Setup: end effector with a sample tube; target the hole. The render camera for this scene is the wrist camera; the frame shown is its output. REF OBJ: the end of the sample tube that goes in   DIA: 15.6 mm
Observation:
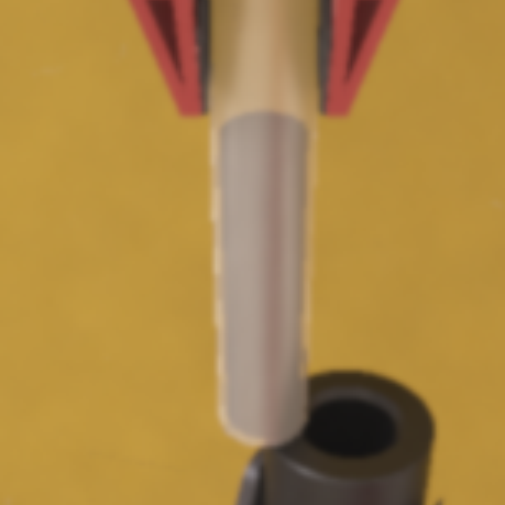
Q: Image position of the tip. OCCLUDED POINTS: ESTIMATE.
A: (262, 418)
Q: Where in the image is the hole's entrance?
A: (350, 421)
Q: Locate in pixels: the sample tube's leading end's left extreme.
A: (224, 417)
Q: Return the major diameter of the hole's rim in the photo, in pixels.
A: 93 px
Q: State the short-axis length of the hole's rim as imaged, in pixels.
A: 61 px
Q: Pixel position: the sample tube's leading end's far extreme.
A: (264, 392)
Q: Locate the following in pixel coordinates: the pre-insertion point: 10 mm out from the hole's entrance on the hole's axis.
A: (353, 379)
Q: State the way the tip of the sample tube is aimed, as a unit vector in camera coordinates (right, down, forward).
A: [0.00, 0.68, 0.73]
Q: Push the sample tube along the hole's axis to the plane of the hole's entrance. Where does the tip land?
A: (262, 423)
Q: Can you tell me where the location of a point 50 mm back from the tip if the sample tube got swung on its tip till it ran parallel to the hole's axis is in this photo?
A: (262, 178)
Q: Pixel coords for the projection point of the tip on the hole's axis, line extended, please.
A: (350, 417)
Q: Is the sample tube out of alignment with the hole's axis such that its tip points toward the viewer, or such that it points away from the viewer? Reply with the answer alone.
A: Away
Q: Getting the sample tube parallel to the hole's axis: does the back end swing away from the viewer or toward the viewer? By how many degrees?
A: Away, 3 degrees
